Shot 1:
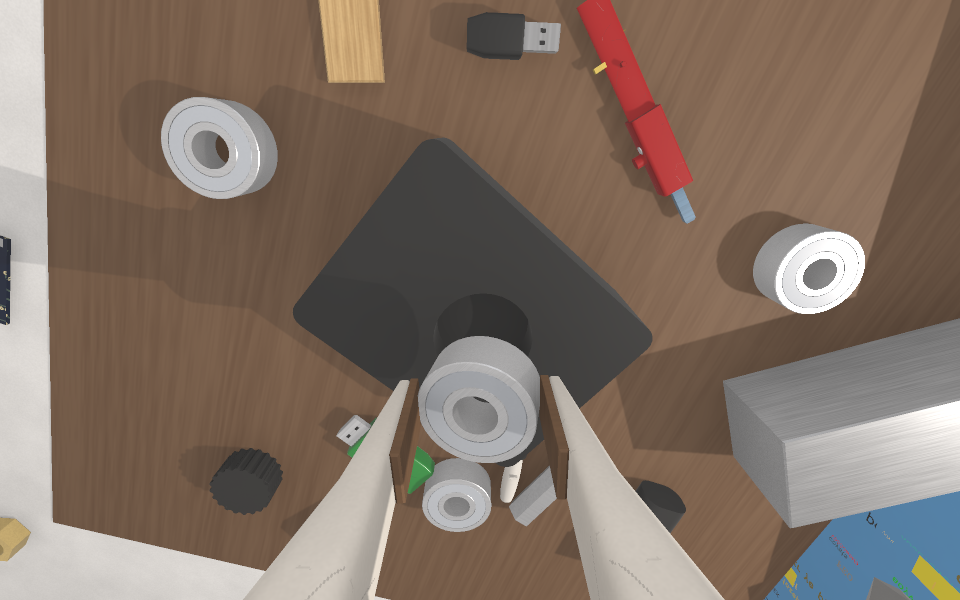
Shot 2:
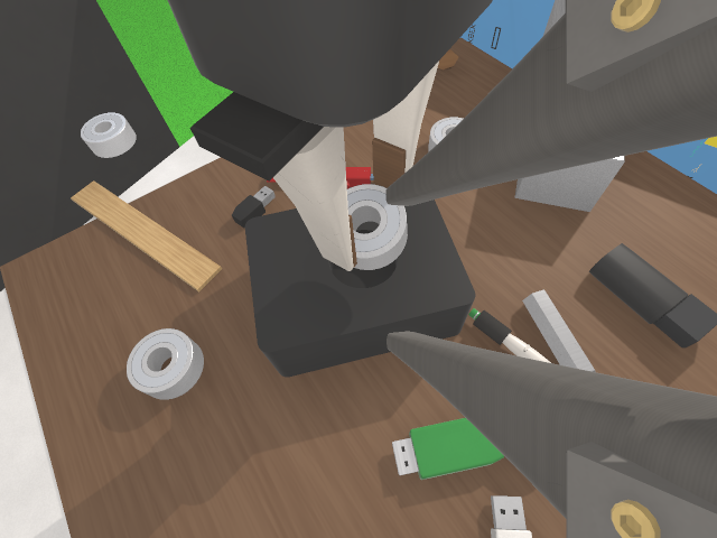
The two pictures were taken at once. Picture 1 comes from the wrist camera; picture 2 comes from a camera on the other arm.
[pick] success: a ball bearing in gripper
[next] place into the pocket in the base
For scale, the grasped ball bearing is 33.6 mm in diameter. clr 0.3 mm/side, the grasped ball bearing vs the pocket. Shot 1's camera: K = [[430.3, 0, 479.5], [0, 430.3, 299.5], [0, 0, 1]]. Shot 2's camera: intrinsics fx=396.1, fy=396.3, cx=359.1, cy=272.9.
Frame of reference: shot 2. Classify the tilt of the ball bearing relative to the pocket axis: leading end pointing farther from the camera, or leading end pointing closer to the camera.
Farther
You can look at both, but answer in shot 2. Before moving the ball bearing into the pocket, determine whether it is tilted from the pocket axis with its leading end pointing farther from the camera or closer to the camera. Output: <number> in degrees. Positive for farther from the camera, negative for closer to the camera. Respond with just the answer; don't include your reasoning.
+11
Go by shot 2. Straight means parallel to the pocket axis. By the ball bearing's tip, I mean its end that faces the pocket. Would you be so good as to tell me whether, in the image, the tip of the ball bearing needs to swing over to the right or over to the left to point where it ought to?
It needs to swing 6° over to the left.
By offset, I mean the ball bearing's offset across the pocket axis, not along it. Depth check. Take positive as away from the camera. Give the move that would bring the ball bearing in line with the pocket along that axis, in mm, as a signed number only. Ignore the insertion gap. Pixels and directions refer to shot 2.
+2
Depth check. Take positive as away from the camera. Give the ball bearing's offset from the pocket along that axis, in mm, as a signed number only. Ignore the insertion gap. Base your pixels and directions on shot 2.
-2
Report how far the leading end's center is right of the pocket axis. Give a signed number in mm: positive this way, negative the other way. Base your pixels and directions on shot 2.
+4
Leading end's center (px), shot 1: [485, 385]
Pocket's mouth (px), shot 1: [482, 339]
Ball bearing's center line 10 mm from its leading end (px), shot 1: [478, 405]
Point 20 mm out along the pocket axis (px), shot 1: [483, 369]
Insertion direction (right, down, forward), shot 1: [0.00, -0.36, 0.93]
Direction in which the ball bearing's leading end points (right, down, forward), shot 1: [0.21, -0.40, 0.89]
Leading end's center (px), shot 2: [369, 234]
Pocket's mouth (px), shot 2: [363, 257]
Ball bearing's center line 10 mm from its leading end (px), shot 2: [366, 224]
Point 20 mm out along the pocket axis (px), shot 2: [360, 233]
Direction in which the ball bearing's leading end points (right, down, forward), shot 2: [0.14, 0.32, 0.94]
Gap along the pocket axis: 22 mm
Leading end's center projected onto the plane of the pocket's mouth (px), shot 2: [371, 260]
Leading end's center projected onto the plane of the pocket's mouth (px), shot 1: [484, 350]
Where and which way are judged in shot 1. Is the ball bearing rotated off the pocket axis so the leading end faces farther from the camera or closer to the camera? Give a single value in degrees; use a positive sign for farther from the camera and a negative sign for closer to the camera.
-2
